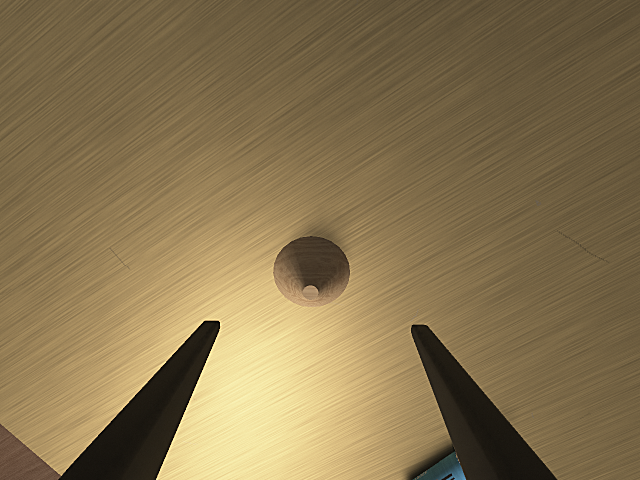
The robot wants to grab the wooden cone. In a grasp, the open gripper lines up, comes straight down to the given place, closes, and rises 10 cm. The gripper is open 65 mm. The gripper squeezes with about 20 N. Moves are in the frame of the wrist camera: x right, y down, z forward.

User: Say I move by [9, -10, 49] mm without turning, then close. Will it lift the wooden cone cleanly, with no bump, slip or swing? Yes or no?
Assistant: No

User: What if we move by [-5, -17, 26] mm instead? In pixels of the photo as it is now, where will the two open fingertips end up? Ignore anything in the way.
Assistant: [227, 267] and [383, 270]

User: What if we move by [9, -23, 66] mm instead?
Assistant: [272, 250] and [394, 252]

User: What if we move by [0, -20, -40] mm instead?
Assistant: [168, 280] and [457, 286]

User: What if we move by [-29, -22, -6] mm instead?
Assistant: [125, 259] and [327, 264]
